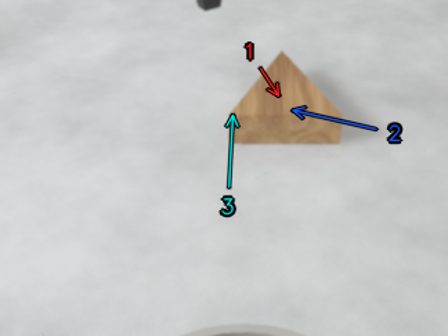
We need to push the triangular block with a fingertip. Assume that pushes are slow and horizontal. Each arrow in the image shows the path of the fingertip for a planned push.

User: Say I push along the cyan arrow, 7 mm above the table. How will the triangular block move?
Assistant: It slides, and turns clockwise by about 30° (seen from above).

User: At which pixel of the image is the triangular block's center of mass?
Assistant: (283, 105)

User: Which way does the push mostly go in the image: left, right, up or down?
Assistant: up

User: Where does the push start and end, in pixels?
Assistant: From (229, 187) to (232, 115)
